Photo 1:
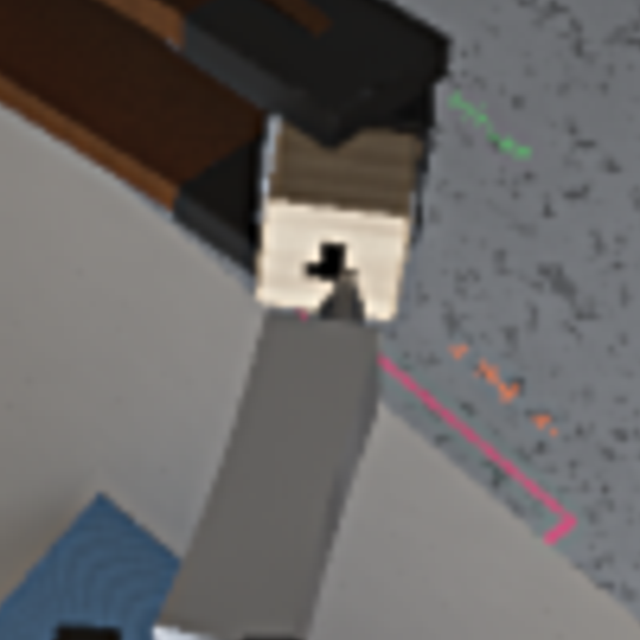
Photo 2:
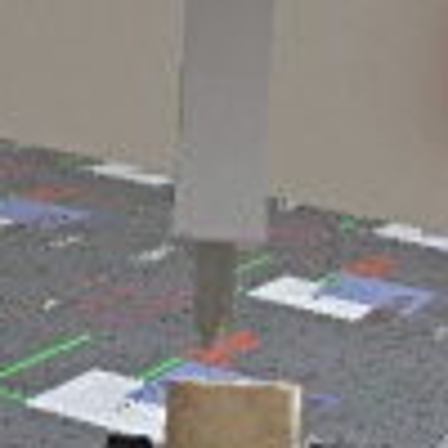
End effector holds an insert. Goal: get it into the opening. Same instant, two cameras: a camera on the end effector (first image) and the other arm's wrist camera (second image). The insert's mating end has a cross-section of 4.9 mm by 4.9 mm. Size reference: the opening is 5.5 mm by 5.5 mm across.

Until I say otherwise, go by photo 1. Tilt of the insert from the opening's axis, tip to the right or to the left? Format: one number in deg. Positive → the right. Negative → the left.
+7
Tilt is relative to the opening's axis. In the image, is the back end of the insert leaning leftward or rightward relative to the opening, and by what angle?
Leftward, 7°
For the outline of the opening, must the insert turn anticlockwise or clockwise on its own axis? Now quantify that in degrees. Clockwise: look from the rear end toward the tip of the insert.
Hard to tell from this view: somewhere between 29° clockwise and 5° anticlockwise. I'd look again from closer, or from another side.
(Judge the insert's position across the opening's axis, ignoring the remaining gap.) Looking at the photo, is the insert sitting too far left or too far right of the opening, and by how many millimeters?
Too far right, 2.0 mm
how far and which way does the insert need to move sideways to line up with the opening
2.0 mm left
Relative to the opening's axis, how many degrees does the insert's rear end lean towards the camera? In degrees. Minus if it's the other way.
0
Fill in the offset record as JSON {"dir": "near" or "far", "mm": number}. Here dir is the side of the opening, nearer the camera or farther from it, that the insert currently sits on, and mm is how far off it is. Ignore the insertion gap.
{"dir": "near", "mm": 3.2}
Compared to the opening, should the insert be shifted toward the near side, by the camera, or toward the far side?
Toward the far side, 3.2 mm.
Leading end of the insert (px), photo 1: [348, 281]
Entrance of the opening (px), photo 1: [331, 262]
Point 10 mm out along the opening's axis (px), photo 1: [323, 325]
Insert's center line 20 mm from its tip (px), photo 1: [306, 412]
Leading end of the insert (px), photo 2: [210, 341]
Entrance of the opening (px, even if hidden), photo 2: [233, 389]
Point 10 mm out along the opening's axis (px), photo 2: [237, 310]
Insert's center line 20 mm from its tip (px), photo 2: [218, 183]
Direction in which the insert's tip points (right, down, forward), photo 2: [-0.05, 1.00, -0.03]
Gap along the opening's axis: 6.2 mm
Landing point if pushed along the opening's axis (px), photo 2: [207, 390]
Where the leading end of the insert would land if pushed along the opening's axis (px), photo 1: [353, 242]
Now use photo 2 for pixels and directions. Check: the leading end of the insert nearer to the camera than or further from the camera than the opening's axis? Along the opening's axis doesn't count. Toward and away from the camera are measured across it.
Further
